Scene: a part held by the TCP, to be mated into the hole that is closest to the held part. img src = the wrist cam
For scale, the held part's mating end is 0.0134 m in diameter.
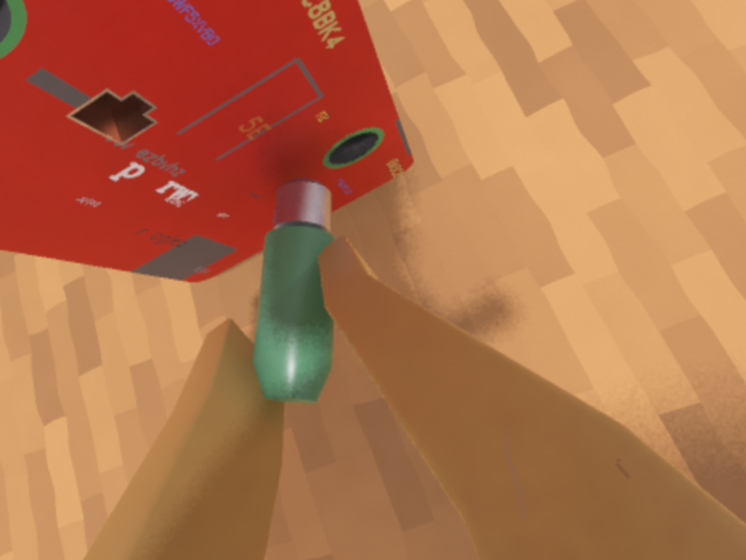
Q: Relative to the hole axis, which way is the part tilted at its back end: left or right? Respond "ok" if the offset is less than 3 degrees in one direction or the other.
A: left
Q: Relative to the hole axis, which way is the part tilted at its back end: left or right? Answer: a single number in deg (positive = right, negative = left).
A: -25
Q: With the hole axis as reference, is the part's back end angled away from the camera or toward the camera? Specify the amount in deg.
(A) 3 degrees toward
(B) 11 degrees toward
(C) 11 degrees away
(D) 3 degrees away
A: B
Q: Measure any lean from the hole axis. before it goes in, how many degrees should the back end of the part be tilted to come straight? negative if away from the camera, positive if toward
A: -11°
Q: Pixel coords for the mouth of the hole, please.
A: (353, 148)
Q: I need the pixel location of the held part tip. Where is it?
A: (304, 187)
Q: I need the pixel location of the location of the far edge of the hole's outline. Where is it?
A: (356, 158)
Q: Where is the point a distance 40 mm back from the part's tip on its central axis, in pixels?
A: (293, 354)
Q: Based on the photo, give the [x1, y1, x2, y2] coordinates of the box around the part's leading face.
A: [285, 178, 323, 195]
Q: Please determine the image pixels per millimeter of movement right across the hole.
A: 4.0
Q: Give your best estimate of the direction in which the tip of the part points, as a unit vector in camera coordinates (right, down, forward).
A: [0.07, -0.90, 0.42]
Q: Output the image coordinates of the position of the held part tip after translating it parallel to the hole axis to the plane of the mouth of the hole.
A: (296, 171)
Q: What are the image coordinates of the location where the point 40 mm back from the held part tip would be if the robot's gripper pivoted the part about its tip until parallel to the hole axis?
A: (378, 340)
